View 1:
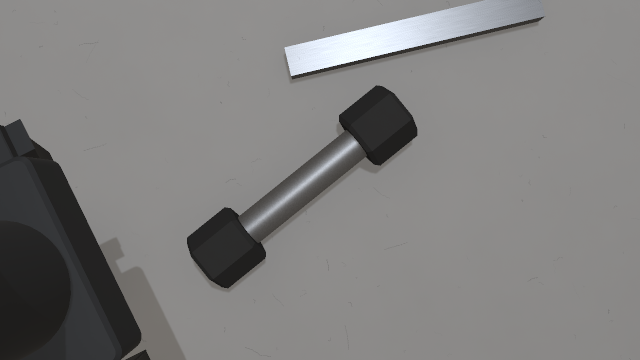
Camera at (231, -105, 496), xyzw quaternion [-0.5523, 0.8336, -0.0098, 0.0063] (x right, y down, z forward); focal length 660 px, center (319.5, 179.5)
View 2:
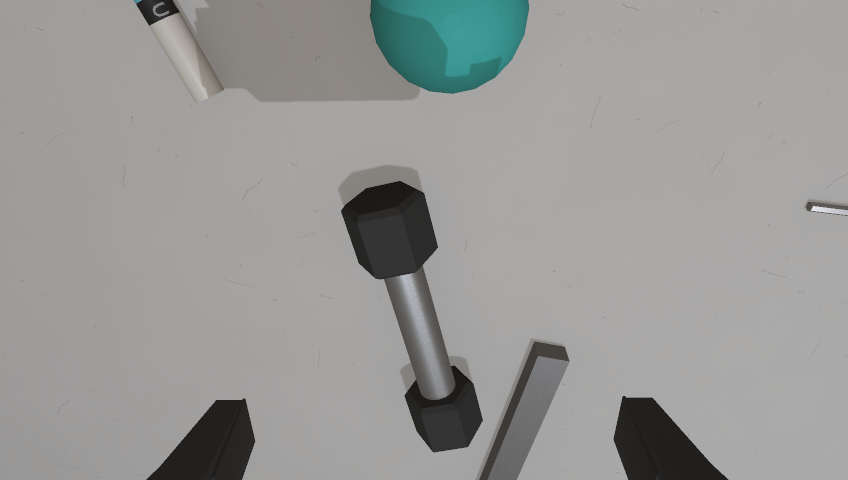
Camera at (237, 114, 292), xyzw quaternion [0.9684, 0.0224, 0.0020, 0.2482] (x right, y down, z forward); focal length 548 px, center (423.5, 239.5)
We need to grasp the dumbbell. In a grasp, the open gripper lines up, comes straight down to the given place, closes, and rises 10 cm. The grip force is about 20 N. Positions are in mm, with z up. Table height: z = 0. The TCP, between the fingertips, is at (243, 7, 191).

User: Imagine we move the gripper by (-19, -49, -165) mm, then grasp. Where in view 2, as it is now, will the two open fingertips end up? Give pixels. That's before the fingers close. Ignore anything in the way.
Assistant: (310, 255) and (477, 253)

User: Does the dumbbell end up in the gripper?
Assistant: No
